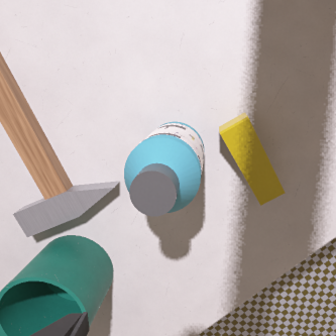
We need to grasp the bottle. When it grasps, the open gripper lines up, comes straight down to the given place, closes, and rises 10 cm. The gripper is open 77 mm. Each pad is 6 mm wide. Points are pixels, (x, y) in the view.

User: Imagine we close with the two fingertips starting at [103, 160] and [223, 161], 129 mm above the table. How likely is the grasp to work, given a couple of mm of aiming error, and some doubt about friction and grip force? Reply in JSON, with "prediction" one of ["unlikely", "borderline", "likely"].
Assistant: {"prediction": "borderline"}
